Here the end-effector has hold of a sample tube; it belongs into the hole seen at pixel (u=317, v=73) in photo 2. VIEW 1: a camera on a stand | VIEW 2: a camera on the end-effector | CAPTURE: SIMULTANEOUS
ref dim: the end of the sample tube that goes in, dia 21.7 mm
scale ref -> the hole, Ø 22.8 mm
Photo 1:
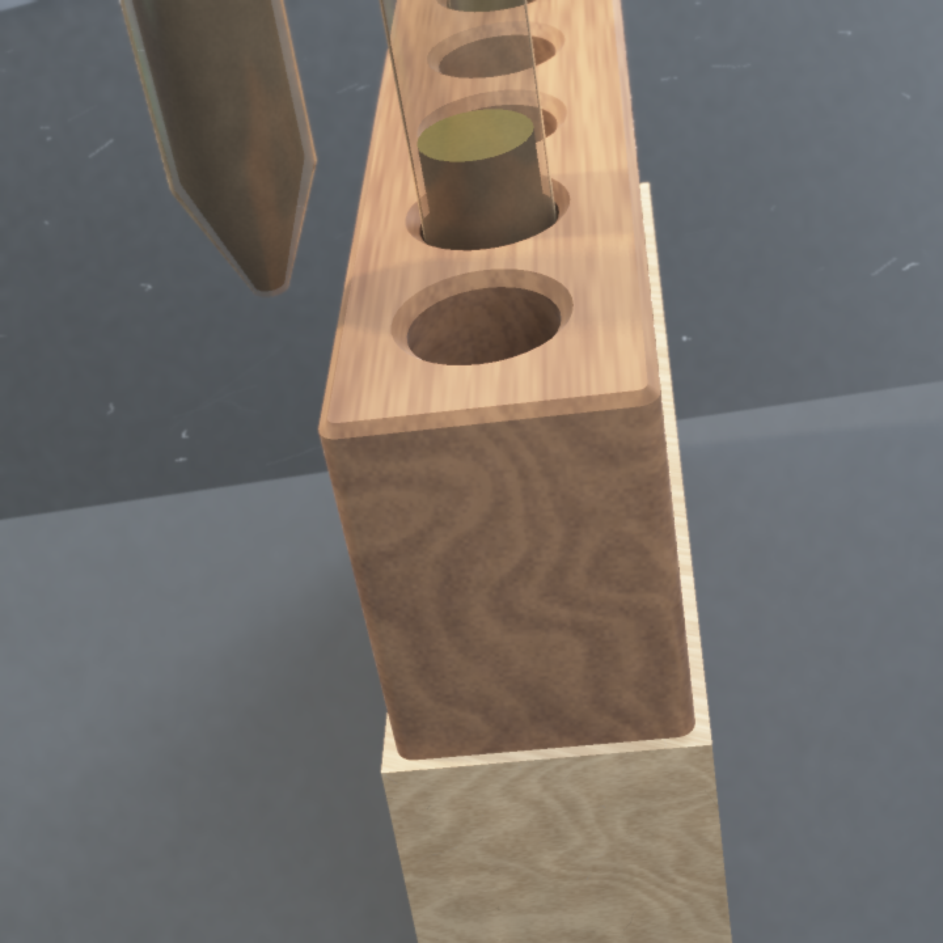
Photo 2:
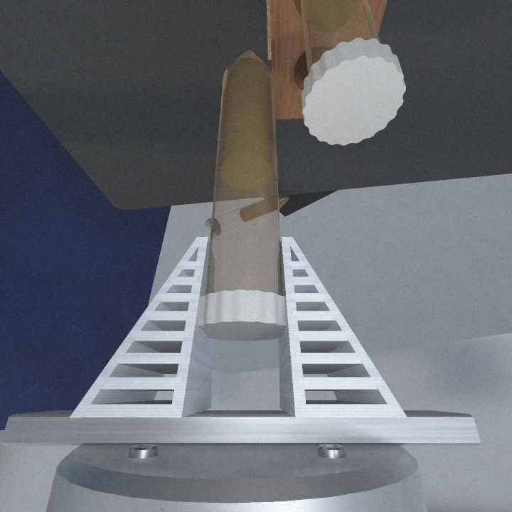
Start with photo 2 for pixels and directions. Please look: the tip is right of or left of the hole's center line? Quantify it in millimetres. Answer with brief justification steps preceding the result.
Tip at [248, 56], hole at [317, 73]
Gap along the axis ≈ 2.4 mm
Pushed straight in, it lands at [248, 53]
Its miss has a component of 67.5 px left
Scale that way ≈ 2.15 px/mm
Offset = 67.5 / 2.15 = 31.4 mm
So: left, 31.4 mm
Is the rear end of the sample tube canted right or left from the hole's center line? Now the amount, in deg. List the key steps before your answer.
Tip at [248, 56]
50 mm back along its center line: [247, 136]
If it were straight, that would be at [245, 135]
The difference has a component of 1.4 px right
At about 2.62 px/mm, that's 1.4 / 2.62 = 0.5 mm
Its rear end leans asin(0.5 / 50) = 1° that way, so its tip points left
So: right, 1°
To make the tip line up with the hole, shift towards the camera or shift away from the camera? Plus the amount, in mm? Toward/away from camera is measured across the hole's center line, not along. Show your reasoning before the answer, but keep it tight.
Photo 2: tip at [248, 56], hole at [317, 73]
Photo 1: tip at [270, 288], hole at [481, 315]
Let g be the gap along the axis, d the offset away from photo 2's camera, and s the offset to the right in photo 2
s ≈ -31.4 mm
In photo 2 it looks -14.4 mm out along the axis: 0.55 g + 0.83 d + 0.14 s = -14.4
In photo 1 it looks 9.5 mm out along the axis: 0.87 g - 0.5 d - 0.02 s = 9.5
Solving: g = 2.4 mm, d = -13.6 mm
So: away, 13.6 mm
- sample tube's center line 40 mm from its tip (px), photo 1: [211, 38]
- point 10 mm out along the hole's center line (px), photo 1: [471, 254]
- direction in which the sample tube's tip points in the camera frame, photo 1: [0.14, 0.80, 0.58]
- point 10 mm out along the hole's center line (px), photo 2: [319, 87]
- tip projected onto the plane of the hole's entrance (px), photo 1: [274, 301]
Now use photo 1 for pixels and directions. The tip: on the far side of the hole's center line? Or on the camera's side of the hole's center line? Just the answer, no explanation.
far side
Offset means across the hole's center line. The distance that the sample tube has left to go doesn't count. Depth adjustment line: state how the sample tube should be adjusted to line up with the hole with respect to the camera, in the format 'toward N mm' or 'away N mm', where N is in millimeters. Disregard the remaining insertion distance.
toward 16.9 mm
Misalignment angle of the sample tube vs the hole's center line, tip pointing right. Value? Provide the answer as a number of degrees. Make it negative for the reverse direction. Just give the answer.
-1
